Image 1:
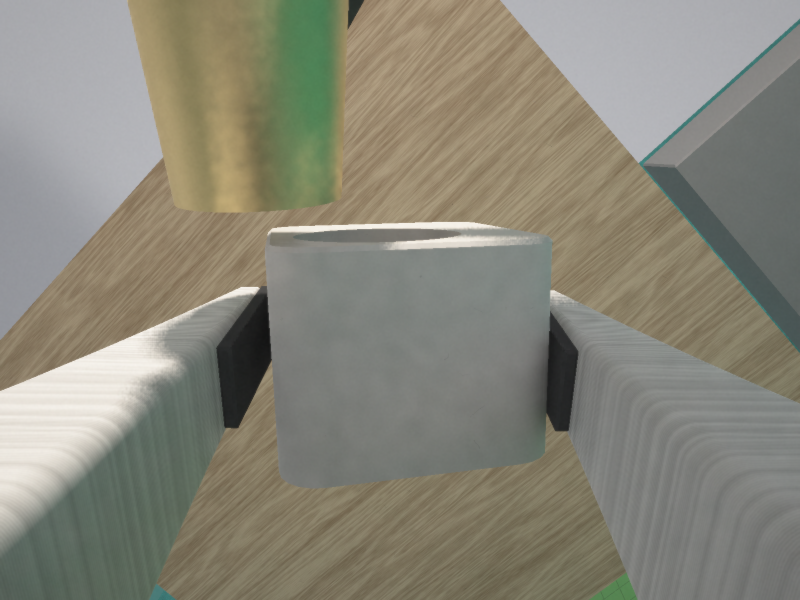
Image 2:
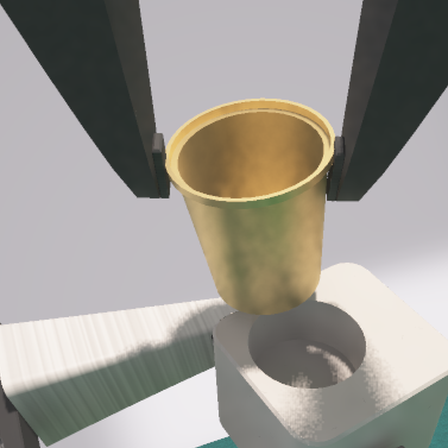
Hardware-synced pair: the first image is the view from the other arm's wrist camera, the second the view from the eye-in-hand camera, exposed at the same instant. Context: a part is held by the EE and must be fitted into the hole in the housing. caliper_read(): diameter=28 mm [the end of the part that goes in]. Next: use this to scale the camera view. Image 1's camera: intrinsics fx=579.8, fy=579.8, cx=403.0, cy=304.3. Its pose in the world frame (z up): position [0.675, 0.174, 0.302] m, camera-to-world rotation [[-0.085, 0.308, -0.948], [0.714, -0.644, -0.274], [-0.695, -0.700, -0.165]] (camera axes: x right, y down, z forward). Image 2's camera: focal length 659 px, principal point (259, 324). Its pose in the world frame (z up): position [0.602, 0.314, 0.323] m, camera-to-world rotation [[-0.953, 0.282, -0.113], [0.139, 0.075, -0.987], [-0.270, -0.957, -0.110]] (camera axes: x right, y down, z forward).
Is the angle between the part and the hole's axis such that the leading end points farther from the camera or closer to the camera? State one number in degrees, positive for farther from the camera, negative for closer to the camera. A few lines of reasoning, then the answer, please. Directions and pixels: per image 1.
Leading end at (260, 199)
30 mm back along its center line: (242, 6)
If it were straight, that would be at (248, 11)
The difference has a component of 7.3 px closer to the camera
At about 2.03 px/mm, that's 7.3 / 2.03 = 3.6 mm
Its back end leans asin(3.6 / 30) = 7° that way, so its leading end points farther from the camera
=> 7
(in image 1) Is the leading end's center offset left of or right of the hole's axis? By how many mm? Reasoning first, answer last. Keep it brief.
Leading end at (260, 199), hole at (377, 234)
Gap along the axis ≈ 6.6 mm
Pushed straight in, it lands at (262, 237)
Its miss has a component of 114.8 px left
Scale that way ≈ 5.69 px/mm
Offset = 114.8 / 5.69 = 20.2 mm
=> Left, 20.2 mm
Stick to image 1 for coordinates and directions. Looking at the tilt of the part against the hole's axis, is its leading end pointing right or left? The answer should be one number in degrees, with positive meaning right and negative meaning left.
1
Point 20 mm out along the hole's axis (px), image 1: (374, 118)
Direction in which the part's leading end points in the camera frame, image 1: [0.02, 0.95, 0.32]
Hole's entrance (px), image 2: (306, 341)
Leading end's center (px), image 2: (267, 275)
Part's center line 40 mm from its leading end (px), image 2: (249, 147)
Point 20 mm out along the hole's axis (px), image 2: (311, 284)
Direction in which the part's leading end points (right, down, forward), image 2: [0.11, 0.64, 0.76]
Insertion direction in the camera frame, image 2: [0.00, 0.68, 0.73]
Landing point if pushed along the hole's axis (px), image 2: (267, 292)
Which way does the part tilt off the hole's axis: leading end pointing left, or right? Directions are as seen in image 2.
Right
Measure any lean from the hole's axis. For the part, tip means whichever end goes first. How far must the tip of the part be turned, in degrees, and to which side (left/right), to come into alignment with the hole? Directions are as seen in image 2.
6 degrees, left
